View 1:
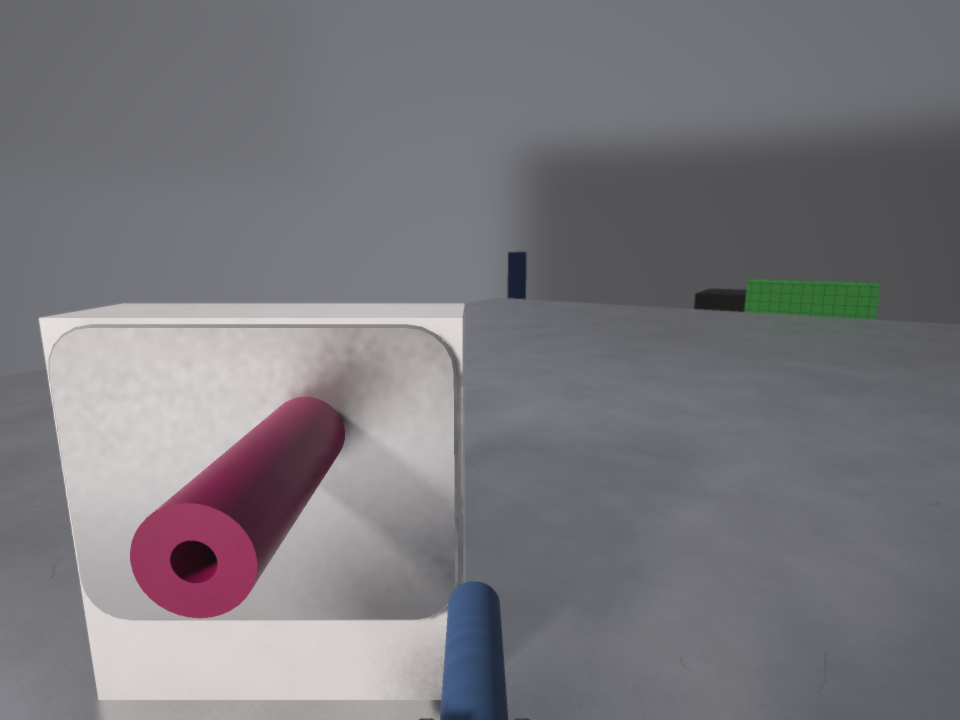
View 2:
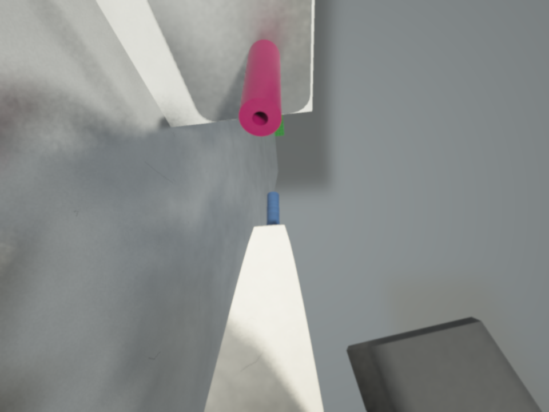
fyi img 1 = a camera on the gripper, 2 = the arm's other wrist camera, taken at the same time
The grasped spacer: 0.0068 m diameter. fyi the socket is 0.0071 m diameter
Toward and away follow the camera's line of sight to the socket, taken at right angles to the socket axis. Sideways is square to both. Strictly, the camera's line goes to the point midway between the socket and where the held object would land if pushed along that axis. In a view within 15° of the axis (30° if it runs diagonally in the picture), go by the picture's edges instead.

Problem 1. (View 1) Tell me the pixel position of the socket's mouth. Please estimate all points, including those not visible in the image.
(193,562)
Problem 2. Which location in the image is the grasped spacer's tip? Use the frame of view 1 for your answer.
(474,604)
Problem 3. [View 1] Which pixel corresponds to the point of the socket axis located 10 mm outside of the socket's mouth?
(156,603)
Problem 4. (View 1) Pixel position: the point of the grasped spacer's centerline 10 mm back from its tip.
(474,659)
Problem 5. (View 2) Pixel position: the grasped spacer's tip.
(273,195)
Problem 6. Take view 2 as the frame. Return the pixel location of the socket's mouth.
(260,118)
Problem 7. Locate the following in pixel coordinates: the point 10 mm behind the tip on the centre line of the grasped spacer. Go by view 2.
(273,209)
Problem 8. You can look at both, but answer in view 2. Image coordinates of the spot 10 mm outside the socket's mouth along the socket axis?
(259,133)
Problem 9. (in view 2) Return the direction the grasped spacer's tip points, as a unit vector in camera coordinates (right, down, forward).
[0.00, -0.83, 0.56]
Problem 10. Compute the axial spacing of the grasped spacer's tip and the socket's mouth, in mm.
10.9
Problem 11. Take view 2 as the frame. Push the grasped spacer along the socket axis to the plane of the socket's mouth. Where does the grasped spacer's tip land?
(273,180)
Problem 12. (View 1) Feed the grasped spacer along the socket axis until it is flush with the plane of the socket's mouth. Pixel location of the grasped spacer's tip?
(474,559)
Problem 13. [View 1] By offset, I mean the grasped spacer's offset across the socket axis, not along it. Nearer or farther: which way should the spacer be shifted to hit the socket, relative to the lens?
Farther
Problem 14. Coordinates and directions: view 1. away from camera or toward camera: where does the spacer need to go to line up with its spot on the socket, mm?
away from camera, 17.7 mm
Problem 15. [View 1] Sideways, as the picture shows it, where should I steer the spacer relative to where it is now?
Further left
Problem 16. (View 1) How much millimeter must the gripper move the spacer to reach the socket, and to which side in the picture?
38.1 mm to the left
